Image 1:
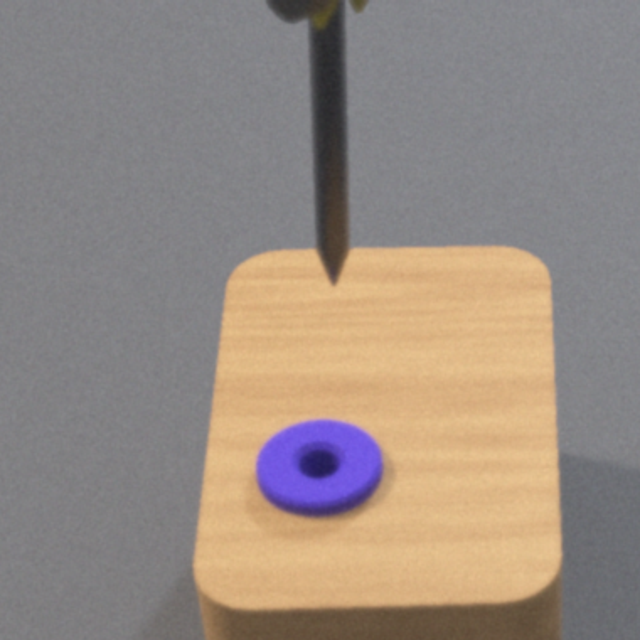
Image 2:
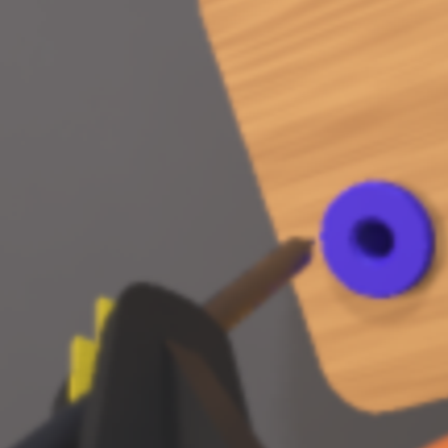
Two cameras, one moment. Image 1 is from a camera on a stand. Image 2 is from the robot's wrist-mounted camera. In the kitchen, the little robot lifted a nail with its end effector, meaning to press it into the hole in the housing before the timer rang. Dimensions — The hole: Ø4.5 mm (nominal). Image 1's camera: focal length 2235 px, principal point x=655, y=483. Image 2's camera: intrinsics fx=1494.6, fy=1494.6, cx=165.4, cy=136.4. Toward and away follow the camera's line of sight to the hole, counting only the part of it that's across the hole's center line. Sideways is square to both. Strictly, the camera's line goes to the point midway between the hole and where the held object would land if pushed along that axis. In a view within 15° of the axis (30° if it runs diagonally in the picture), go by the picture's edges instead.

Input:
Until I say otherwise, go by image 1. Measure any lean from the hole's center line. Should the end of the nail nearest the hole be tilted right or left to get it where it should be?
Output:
right

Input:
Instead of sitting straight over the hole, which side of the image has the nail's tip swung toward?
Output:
Left

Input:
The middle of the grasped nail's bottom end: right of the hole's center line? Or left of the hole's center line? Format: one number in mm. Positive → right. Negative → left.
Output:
3.5

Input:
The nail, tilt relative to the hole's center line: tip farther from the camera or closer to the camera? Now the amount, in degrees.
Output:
farther, 6 degrees

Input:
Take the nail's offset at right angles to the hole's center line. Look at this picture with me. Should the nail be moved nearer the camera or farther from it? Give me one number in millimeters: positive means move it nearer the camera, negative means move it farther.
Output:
+2.8 mm
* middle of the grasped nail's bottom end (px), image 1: x=333, y=284
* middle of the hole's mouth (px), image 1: x=318, y=459
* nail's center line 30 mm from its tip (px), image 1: x=327, y=51
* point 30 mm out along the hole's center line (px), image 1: x=293, y=239
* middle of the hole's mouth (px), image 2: x=373, y=241
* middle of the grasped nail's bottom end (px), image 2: x=312, y=240
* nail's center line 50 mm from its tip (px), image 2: x=89, y=417
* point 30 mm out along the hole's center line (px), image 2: x=260, y=296
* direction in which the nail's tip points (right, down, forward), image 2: [0.40, -0.19, 0.90]
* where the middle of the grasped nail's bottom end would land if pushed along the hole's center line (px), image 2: x=388, y=207
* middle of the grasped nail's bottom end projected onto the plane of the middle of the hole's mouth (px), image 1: x=349, y=438

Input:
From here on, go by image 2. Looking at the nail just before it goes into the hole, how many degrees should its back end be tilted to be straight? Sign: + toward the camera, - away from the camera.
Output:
-3°

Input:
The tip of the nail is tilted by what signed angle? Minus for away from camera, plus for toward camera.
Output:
-3°

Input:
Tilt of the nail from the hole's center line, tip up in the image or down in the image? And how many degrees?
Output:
up, 6 degrees

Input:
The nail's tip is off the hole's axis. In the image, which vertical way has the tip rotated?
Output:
Up
